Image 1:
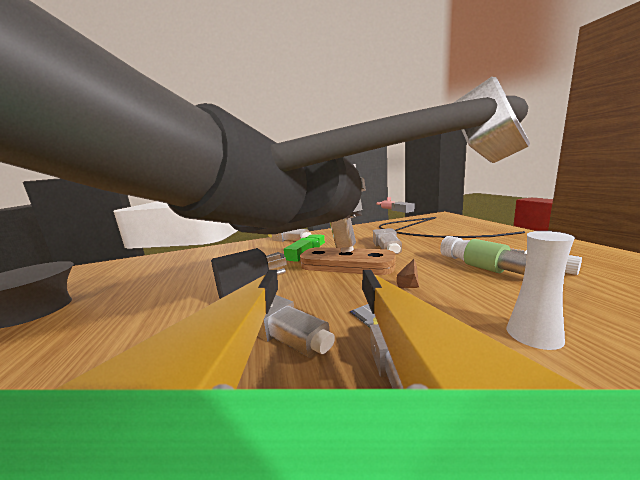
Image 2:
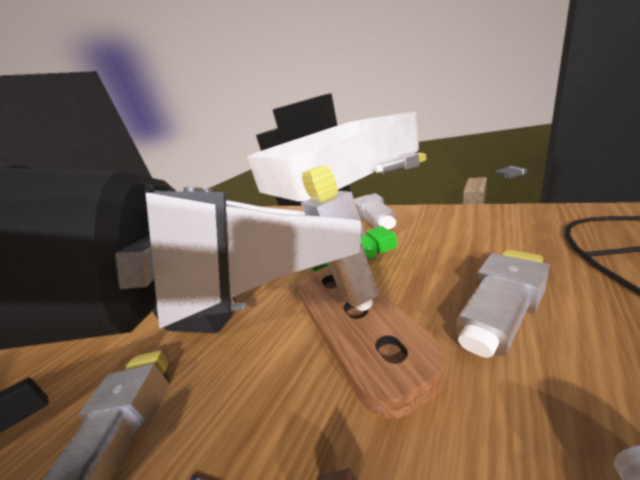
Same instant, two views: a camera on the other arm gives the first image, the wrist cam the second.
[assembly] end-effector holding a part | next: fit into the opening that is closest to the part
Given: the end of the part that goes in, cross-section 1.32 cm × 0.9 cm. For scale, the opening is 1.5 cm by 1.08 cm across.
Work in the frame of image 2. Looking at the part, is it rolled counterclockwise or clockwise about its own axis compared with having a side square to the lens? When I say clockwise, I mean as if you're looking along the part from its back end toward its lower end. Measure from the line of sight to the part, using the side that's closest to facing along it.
Counterclockwise
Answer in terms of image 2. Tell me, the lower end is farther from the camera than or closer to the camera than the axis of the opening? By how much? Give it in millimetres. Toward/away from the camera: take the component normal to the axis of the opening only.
Farther, 0.8 mm
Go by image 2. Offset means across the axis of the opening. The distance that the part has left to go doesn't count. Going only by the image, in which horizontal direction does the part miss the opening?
Rightward
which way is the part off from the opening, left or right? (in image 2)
right
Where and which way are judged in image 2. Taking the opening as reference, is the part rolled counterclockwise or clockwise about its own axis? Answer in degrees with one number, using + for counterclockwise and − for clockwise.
-1
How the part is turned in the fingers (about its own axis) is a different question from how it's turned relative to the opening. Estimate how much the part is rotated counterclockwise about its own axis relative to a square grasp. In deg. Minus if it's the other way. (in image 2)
0
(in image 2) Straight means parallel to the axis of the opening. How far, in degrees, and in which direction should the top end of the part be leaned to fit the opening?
7° to the right
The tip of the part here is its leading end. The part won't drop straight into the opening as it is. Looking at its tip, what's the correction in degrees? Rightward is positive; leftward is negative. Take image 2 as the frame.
-7°
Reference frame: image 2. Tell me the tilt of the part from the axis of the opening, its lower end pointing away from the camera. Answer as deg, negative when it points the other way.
-7
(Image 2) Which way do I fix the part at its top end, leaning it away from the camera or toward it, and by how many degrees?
Toward the camera, 7°
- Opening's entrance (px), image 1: (345, 253)
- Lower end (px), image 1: (347, 250)
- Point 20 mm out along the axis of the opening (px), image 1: (344, 234)
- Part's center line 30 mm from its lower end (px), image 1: (340, 222)
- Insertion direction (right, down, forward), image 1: [0.09, 0.96, 0.28]
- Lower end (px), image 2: (362, 303)
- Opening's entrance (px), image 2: (355, 308)
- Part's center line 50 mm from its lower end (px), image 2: (329, 214)
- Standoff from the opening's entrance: 2.0 mm
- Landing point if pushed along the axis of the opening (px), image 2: (362, 306)
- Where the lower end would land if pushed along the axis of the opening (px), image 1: (347, 252)
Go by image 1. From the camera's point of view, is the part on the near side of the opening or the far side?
The far side.
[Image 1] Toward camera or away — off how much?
3.5 mm away from the camera.
